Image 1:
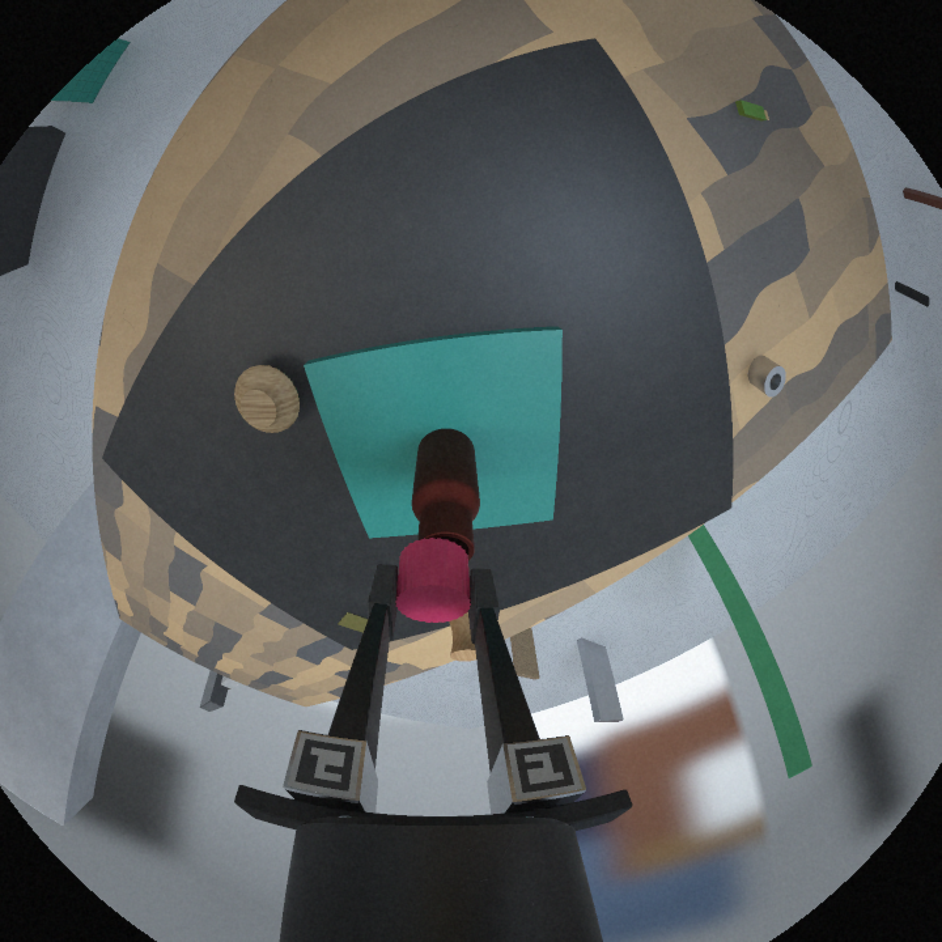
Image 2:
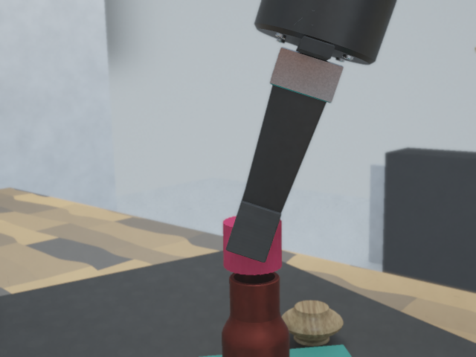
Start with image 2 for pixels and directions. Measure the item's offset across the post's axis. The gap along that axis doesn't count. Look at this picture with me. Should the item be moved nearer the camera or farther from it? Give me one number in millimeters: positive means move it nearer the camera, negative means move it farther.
+5 mm
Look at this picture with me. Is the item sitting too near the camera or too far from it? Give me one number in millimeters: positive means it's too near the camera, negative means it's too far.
-5 mm
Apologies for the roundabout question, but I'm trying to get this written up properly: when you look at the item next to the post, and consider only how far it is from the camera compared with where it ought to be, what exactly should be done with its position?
Move it closer to the camera
